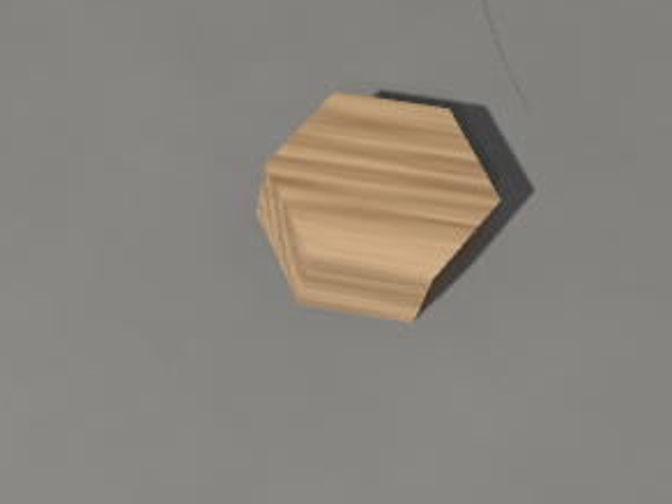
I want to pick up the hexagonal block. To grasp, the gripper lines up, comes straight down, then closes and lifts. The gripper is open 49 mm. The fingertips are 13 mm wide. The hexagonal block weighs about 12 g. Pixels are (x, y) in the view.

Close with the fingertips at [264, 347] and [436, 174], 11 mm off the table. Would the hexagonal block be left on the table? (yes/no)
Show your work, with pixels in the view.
Way in: a finger hits the hexagonal block at [465, 175].
Answer: yes
